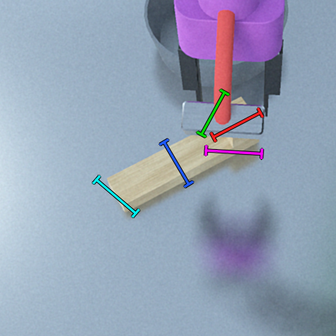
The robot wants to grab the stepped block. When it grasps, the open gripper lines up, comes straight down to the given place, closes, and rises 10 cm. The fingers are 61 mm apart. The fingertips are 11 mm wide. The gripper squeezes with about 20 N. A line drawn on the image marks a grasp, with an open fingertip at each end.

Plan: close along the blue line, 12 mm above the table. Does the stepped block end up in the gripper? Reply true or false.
true
